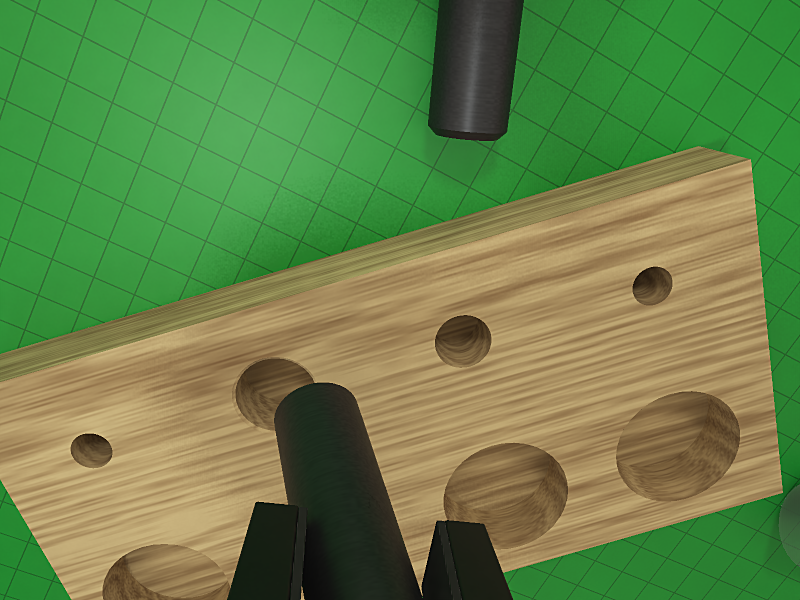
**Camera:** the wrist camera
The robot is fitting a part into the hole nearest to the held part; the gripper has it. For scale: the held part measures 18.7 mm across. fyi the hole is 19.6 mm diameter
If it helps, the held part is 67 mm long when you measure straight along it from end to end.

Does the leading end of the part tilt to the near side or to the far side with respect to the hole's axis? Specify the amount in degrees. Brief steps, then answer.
Leading end at [315, 410]
30 mm back along its center line: [341, 514]
If it were straight, that would be at [309, 491]
The difference has a component of 23.8 px to the far side
At about 4.6 px/mm, that's 23.8 / 4.6 = 5.2 mm
Its tail end leans asin(5.2 / 30) = 10° that way, so its leading end points to the near side
Answer: 10° to the near side
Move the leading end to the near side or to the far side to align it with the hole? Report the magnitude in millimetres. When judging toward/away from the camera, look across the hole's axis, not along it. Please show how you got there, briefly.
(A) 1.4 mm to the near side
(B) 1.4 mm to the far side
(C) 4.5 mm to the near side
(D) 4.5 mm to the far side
Leading end at [315, 410], hole at [276, 396]
Gap along the axis ≈ 12.6 mm
Pushed straight in, it lands at [317, 384]
Its miss has a component of 16.7 px to the near side
Scale that way ≈ 3.73 px/mm
Offset = 16.7 / 3.73 = 4.5 mm
Answer: D
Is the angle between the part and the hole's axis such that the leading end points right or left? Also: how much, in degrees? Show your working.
Leading end at [315, 410]
30 mm back along its center line: [341, 514]
If it were straight, that would be at [309, 491]
The difference has a component of 36.5 px right
At about 5.45 px/mm, that's 36.5 / 5.45 = 6.7 mm
Its tail end leans asin(6.7 / 30) = 13° that way, so its leading end points left
Answer: 13° left
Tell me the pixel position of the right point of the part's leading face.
[347, 409]
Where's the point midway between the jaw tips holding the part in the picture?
[366, 547]
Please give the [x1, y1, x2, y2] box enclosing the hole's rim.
[234, 359, 317, 432]
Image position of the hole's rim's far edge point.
[271, 431]
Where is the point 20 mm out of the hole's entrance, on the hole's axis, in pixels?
[267, 441]
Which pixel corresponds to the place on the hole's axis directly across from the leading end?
[271, 423]
